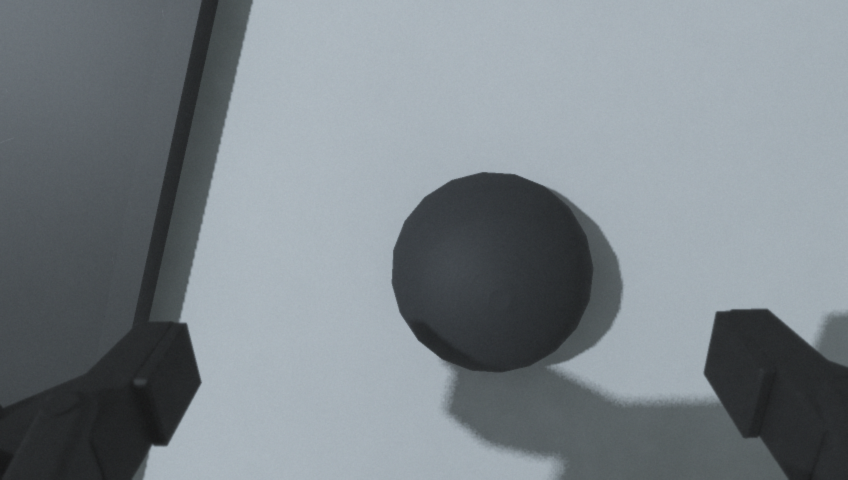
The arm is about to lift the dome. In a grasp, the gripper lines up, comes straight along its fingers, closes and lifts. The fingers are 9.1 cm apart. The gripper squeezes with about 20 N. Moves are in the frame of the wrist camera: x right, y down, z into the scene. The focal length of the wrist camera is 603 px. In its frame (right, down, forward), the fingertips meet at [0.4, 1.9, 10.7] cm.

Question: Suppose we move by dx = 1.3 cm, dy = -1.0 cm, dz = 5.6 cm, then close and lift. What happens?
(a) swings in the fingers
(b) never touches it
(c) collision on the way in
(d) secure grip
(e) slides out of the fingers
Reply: d
